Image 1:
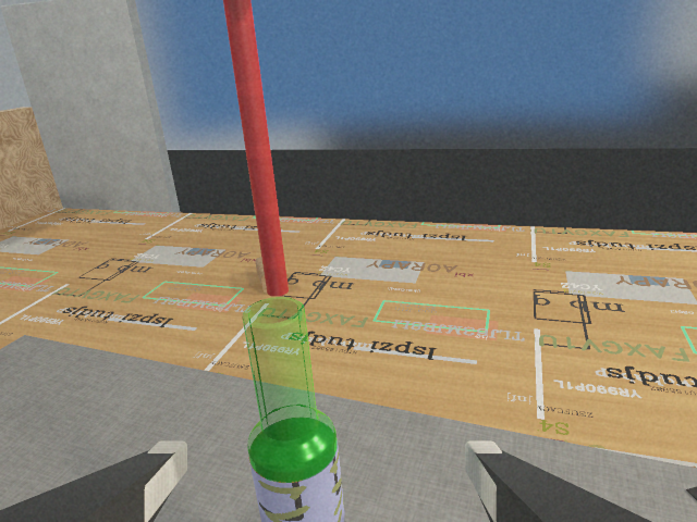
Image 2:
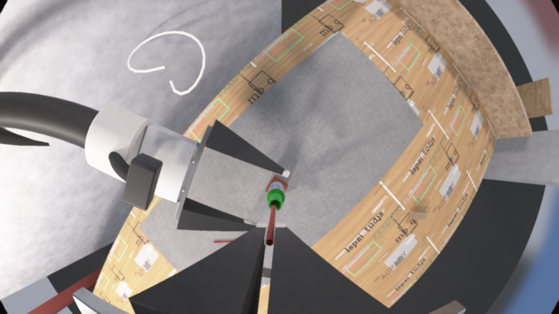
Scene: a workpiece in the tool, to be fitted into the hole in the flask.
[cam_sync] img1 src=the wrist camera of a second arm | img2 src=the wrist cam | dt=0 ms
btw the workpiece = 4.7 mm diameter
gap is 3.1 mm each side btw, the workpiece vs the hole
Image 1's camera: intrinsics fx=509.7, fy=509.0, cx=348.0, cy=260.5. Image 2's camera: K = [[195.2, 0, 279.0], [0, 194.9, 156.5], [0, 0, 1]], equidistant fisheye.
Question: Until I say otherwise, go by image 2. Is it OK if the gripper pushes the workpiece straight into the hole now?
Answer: Yes. It's lined up and straight, so push it straight in.
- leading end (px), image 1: x=277, y=291
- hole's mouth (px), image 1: x=273, y=310
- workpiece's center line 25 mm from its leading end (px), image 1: x=262, y=178
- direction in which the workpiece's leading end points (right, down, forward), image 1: [0.07, 0.91, 0.41]
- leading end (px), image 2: x=273, y=207
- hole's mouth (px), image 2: x=275, y=205
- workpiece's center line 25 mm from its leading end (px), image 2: x=272, y=214
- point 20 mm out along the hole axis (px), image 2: x=274, y=210
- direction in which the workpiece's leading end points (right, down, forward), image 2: [0.00, 0.00, 1.00]
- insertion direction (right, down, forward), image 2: [0.00, 0.00, 1.00]
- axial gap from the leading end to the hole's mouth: 5.1 mm
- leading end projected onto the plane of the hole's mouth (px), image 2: x=273, y=206
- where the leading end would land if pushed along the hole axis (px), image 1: x=280, y=311
